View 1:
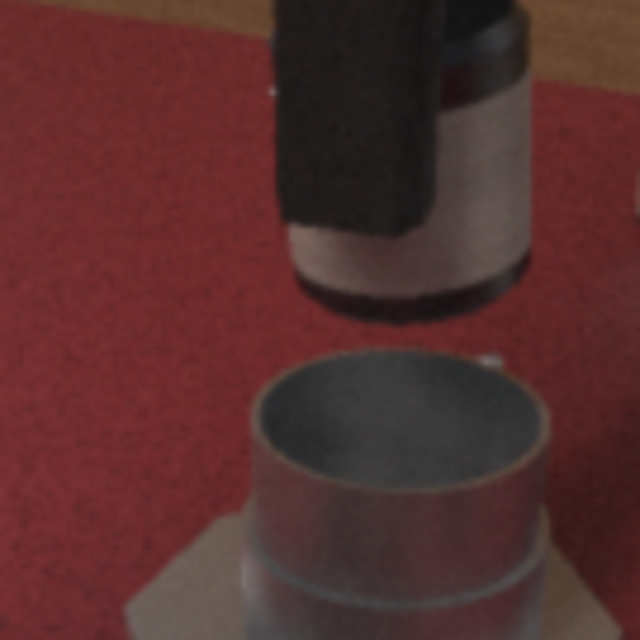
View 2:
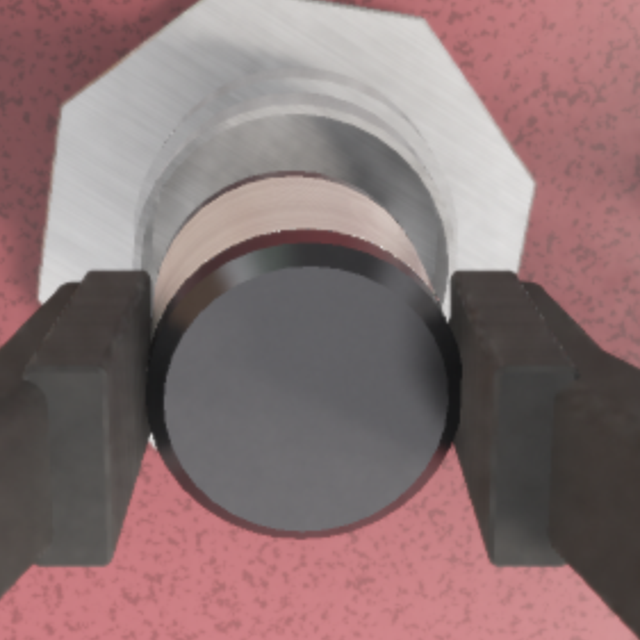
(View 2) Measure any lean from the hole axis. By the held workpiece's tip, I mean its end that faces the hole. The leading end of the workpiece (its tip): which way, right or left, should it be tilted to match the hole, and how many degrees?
Right, 3°
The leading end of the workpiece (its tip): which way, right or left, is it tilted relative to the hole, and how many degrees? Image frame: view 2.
Left, 3°
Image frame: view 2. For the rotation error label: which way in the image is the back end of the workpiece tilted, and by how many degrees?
Right, 3°
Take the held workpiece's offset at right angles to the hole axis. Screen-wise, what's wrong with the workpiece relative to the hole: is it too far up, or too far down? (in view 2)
It's too far up on the screen.
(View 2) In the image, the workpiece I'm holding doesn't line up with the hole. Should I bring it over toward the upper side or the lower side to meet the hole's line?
lower
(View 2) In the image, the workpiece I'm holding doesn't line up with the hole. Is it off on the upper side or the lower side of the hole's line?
upper
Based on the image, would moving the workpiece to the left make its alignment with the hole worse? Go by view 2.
Yes
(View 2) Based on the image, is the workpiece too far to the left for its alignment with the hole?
Yes
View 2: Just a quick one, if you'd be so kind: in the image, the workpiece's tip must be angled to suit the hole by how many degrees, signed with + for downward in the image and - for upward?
+5°
